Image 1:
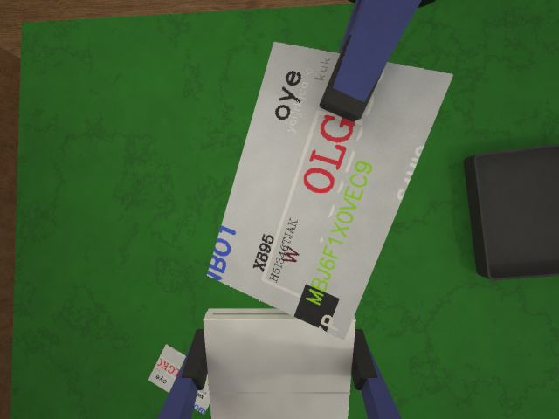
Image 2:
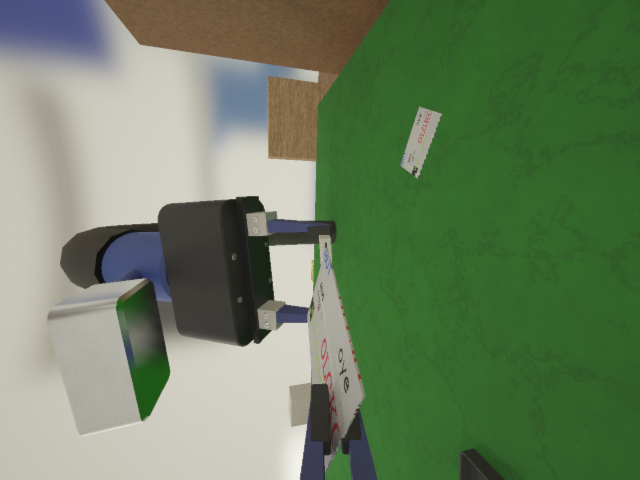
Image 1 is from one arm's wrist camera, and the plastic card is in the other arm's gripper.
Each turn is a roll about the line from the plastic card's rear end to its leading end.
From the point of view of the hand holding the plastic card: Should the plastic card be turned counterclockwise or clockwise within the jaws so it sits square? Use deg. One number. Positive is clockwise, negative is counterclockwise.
-16
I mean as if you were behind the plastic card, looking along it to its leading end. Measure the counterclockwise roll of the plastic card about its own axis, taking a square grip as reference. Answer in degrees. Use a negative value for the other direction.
-16
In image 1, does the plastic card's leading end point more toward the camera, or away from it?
Away
